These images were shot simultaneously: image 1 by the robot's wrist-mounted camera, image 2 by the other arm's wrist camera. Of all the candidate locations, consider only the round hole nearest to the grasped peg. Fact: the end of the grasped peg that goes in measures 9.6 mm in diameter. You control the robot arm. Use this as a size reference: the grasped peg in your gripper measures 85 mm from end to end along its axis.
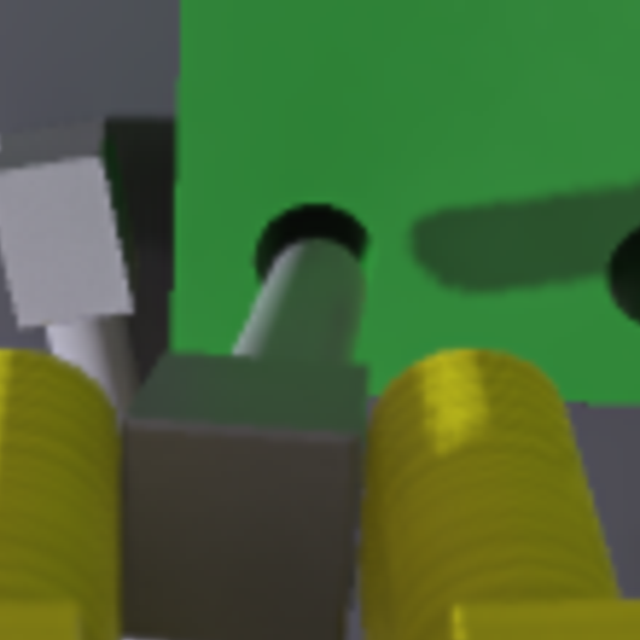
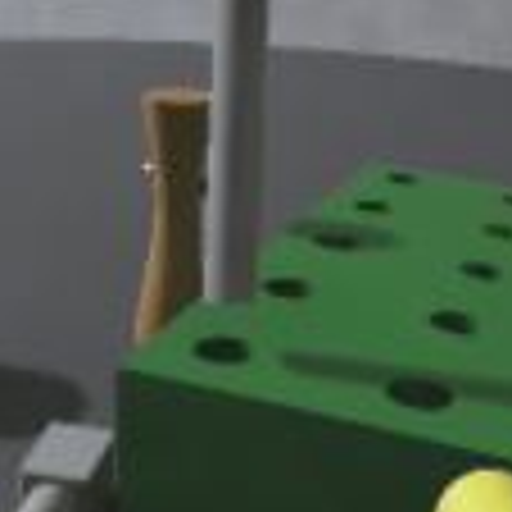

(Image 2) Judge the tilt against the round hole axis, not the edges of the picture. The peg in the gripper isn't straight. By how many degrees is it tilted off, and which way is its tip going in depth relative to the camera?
15°, tip toward the camera
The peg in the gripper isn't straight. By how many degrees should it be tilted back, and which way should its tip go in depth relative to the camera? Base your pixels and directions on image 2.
15°, tip away from the camera
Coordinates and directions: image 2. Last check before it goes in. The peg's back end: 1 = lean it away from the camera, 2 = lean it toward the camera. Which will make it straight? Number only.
2
